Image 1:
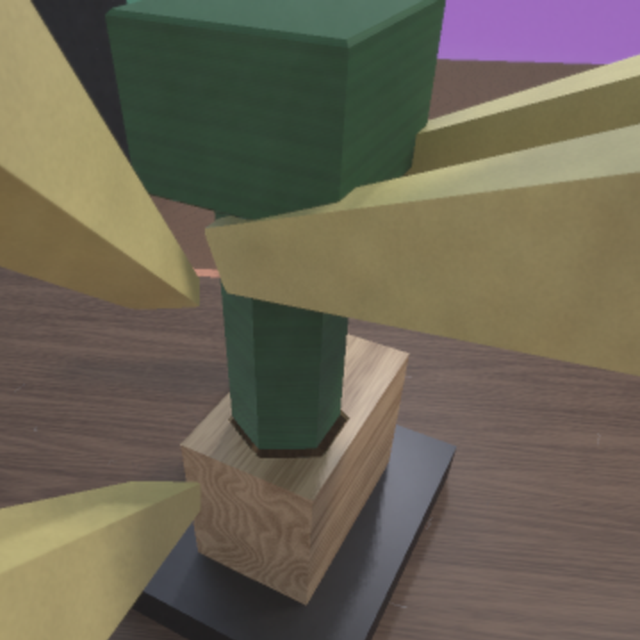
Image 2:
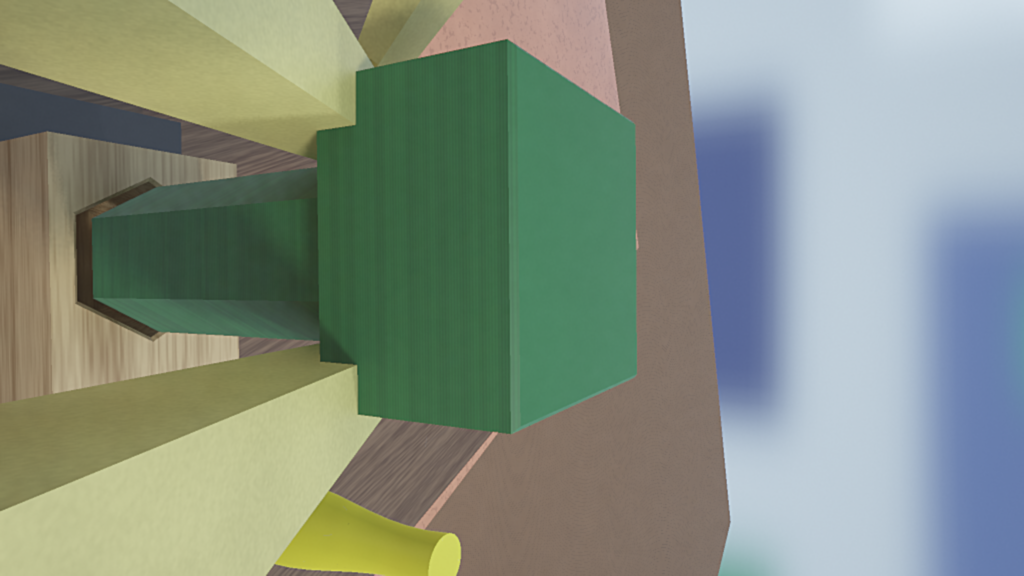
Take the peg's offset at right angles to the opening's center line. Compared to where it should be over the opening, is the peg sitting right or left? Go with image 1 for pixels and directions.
left
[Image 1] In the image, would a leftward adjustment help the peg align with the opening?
No
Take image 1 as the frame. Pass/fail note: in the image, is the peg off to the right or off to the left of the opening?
Off to the left
